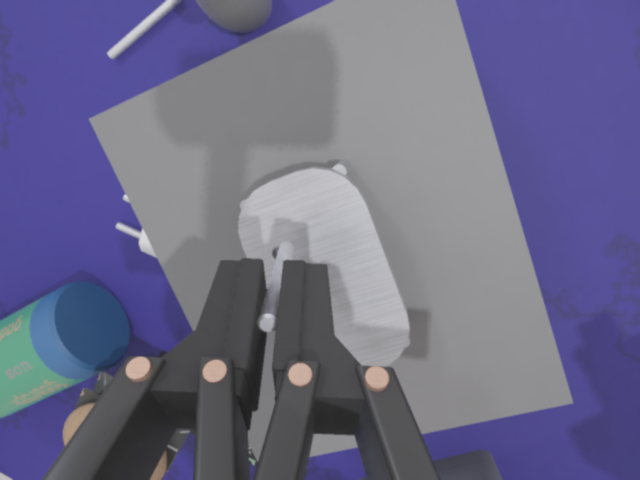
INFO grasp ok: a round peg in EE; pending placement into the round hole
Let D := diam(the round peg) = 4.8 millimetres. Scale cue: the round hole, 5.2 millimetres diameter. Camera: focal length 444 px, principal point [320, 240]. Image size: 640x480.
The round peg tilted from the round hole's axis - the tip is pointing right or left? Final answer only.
left
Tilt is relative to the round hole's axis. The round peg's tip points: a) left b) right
a
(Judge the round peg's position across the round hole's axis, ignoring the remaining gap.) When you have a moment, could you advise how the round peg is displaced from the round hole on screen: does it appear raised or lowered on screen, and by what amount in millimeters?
Raised, 4.8 mm
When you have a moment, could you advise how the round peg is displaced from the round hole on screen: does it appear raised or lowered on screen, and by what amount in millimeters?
Raised, 4.8 mm
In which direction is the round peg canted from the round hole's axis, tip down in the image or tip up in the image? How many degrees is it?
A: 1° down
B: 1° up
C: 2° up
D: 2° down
C
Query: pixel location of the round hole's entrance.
[278, 254]
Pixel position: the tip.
[286, 247]
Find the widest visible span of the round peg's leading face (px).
11 px
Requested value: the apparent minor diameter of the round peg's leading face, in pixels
10 px
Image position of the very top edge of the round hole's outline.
[278, 247]
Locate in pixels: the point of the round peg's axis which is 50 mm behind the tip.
[268, 322]
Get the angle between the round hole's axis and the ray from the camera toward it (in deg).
24°
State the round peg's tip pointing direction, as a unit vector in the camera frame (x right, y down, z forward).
[0.01, -0.33, 0.95]
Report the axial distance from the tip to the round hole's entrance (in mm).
6.1 mm
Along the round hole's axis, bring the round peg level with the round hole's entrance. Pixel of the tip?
[290, 242]
